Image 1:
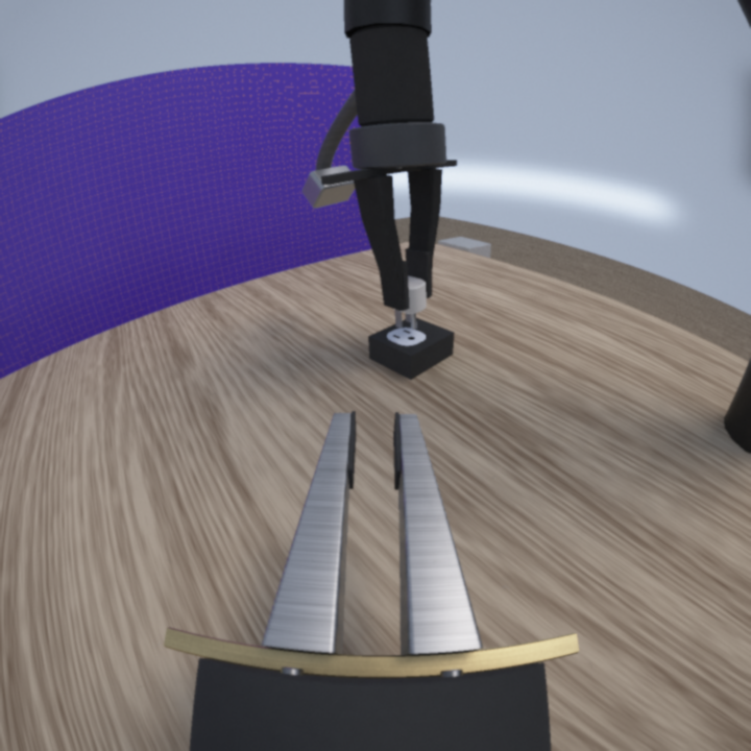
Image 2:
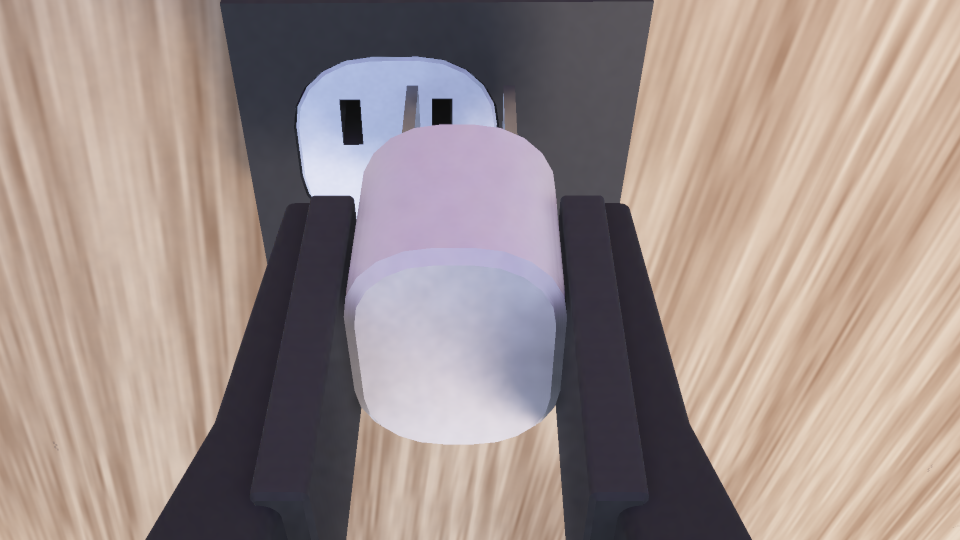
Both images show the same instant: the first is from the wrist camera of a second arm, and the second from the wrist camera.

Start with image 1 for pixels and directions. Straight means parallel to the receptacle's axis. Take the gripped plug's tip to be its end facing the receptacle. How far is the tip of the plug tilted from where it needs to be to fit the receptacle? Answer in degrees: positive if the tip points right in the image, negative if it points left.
+2.5°
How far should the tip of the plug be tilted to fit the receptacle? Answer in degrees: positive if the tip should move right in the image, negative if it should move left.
-2.5°
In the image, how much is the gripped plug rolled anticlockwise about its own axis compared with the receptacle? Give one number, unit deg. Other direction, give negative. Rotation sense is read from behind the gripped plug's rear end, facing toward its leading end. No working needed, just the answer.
+1.5
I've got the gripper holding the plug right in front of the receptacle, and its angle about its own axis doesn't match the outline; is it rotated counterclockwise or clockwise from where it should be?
It's rotated 1.5° counterclockwise from where it should be.
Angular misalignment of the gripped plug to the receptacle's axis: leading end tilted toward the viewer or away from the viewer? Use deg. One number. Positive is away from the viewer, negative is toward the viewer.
+2.4
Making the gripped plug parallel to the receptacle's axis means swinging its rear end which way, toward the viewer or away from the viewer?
Away
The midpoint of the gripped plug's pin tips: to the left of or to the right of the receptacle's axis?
Right
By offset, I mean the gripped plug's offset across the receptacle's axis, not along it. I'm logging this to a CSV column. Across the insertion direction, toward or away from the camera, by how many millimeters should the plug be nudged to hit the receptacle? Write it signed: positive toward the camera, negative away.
10.3
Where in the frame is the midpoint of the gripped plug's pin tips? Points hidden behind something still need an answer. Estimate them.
x=408, y=326
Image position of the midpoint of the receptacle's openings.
x=406, y=336
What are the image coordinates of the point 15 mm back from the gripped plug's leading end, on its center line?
x=407, y=310
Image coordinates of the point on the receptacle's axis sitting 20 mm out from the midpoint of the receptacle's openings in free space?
x=406, y=314
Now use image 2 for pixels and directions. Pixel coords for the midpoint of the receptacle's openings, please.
x=398, y=151
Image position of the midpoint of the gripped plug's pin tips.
x=461, y=135
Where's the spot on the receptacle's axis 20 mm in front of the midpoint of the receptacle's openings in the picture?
x=398, y=245
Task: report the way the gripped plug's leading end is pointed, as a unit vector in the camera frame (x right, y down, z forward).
[0.00, -0.69, 0.72]
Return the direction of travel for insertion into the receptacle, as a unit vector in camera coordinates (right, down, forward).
[-0.06, -0.69, 0.72]
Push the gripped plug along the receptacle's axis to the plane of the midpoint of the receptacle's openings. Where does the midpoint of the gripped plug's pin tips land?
x=460, y=119
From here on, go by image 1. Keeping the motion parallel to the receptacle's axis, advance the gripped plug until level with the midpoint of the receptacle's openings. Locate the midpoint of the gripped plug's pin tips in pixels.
x=408, y=330
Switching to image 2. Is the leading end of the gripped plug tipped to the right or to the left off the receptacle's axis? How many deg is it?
Right, 3.5 degrees
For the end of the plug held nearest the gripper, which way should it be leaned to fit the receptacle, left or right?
right
